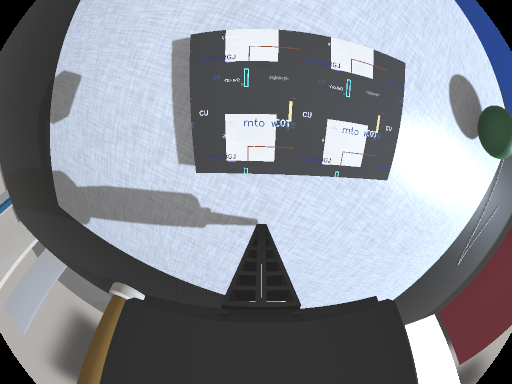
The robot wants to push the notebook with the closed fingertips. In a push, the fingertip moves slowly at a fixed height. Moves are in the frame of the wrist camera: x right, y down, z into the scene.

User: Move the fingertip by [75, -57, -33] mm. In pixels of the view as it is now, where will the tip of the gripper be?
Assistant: [373, 146]

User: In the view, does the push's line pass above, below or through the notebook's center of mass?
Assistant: Below it

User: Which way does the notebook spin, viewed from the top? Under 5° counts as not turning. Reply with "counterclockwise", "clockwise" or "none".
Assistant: counterclockwise
